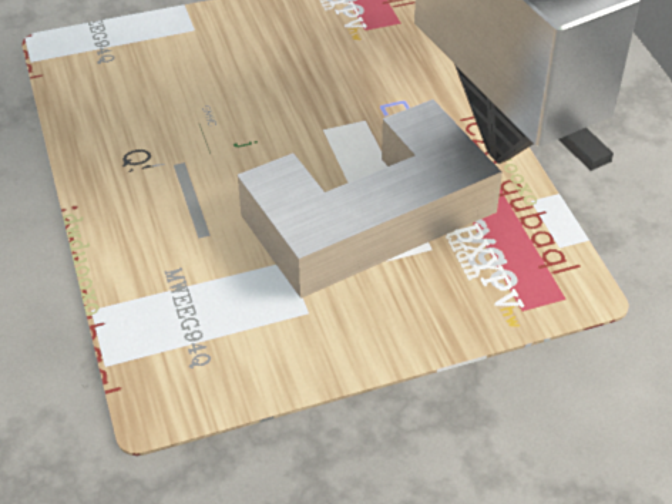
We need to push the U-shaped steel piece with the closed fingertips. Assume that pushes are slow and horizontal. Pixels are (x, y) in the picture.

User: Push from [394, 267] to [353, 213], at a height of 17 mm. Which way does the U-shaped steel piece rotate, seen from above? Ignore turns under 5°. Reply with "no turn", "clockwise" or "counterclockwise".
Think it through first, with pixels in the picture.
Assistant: In the picture, it goes mostly up.
The center of mass is at [374, 199]. Projected to the push's height, it's at [375, 192].
The push's line passes left of the center of mass.
Pushing up, left of the center of mass, turns it clockwise.
Answer: clockwise
